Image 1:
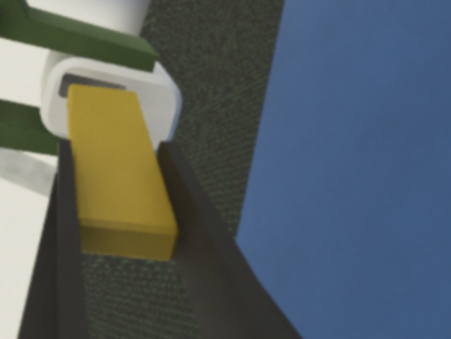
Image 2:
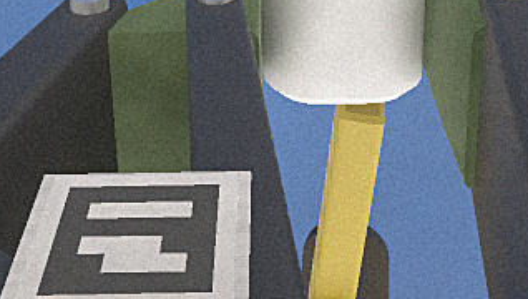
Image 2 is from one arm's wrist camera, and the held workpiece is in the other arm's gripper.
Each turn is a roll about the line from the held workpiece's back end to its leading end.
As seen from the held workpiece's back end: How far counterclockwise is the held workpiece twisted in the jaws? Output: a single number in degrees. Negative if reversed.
-6
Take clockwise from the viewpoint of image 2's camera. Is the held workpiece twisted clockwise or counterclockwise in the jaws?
Counterclockwise
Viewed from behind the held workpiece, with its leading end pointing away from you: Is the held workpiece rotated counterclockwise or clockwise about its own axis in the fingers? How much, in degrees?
Clockwise, 6 deg
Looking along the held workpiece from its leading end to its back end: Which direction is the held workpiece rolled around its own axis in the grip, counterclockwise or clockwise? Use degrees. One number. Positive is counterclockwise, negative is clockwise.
6
